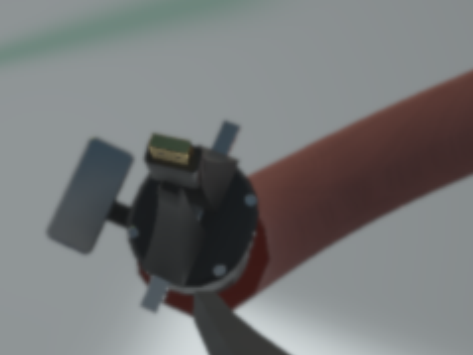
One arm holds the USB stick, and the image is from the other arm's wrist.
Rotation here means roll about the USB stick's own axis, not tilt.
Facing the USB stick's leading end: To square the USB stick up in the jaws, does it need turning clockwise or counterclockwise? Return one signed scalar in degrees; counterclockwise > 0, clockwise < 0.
-9
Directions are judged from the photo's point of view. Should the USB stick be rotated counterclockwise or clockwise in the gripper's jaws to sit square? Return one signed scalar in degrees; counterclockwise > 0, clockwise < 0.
-9
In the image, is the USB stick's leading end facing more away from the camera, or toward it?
toward
